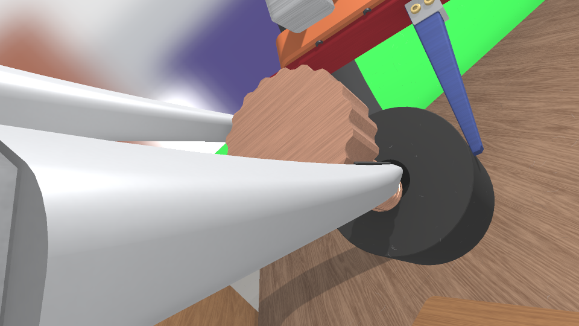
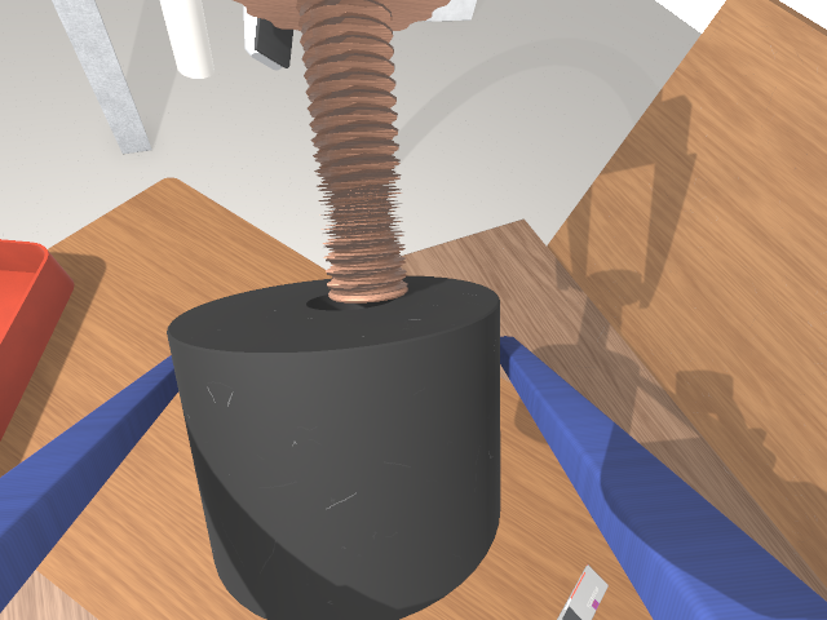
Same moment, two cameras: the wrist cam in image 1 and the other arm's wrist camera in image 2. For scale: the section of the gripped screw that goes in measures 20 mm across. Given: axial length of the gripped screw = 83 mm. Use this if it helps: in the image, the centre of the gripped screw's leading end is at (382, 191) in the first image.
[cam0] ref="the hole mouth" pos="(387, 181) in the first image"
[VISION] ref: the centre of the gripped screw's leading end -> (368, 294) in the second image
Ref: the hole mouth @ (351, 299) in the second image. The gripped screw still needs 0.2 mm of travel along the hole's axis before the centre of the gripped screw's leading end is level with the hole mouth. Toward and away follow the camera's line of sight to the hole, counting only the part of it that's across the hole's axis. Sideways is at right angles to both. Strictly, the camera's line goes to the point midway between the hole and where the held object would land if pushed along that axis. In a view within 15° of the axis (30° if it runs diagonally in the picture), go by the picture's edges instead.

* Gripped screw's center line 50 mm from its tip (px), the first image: (332, 163)
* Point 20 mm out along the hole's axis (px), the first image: (371, 170)
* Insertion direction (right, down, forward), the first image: [0.55, 0.26, 0.79]
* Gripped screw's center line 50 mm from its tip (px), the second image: (349, 67)
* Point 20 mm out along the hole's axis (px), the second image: (343, 212)
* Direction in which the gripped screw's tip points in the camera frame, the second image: [0.05, 0.97, 0.24]
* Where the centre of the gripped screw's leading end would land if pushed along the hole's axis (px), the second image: (368, 295)
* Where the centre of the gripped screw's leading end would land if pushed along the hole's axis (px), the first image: (382, 191)
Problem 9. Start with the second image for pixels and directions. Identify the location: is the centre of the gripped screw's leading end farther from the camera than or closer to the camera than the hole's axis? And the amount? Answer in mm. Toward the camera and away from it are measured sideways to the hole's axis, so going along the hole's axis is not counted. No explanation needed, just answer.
Farther, 3.5 mm
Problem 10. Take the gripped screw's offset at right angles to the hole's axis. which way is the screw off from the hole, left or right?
right
